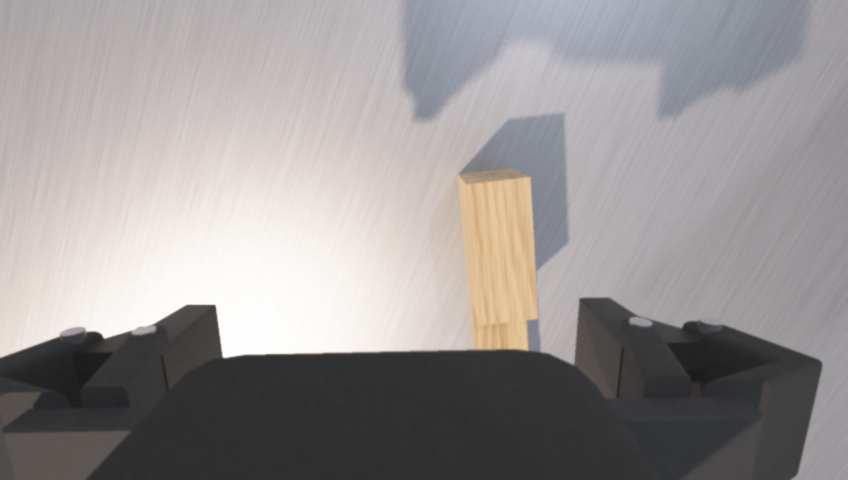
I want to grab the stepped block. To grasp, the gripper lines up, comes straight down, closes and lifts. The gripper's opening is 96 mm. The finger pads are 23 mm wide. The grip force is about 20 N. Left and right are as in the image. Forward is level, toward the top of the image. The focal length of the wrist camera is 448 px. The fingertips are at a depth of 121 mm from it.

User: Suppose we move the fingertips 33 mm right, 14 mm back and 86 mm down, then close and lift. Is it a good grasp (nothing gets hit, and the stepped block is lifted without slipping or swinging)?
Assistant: Yes

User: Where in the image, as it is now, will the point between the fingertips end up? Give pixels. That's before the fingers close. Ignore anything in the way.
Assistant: (477, 281)

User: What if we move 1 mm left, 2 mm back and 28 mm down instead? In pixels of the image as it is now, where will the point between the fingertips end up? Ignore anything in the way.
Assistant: (401, 307)

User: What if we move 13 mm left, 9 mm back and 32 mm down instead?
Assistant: (364, 320)

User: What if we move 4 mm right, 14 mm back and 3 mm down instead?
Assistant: (413, 380)
